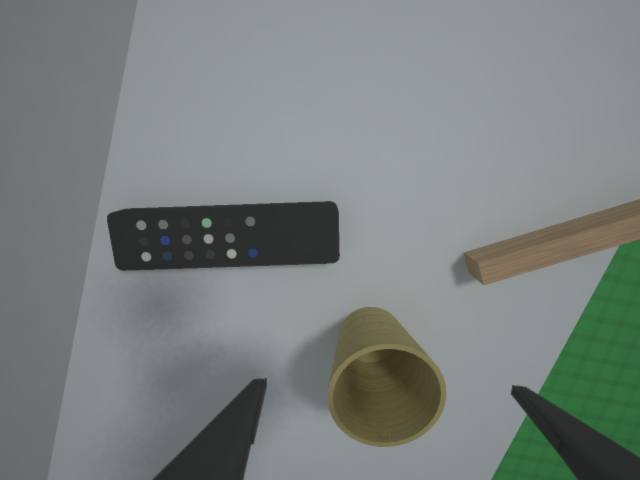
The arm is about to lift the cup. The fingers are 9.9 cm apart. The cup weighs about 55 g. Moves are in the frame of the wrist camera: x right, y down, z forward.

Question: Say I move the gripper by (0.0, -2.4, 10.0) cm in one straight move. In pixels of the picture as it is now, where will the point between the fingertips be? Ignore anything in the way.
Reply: (360, 290)

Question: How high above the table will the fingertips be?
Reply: 4.5 cm

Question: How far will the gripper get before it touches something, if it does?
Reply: All the way

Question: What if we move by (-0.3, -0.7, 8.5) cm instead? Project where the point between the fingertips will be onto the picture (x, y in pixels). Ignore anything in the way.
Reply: (359, 320)

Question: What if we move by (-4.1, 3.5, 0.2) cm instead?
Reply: (287, 470)
